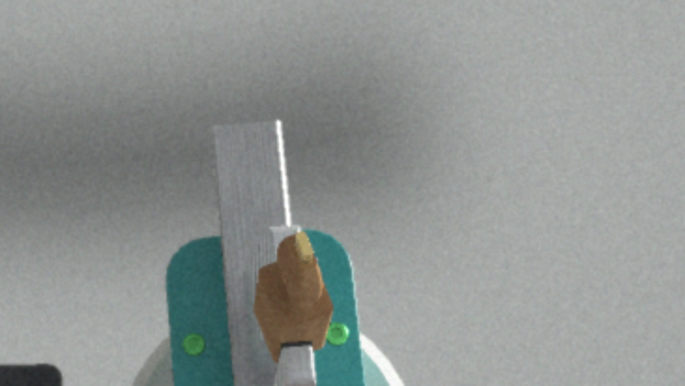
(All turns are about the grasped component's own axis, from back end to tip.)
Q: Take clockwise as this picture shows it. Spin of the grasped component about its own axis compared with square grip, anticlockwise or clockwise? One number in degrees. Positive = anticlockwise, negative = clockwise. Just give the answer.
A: 16

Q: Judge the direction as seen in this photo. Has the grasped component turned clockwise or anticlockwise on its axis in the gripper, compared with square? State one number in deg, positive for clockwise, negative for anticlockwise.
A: -16

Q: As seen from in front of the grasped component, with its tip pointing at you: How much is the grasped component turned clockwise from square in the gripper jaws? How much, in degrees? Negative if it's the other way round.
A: -16

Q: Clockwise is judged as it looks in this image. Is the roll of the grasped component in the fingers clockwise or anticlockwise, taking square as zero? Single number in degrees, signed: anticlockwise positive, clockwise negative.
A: 16
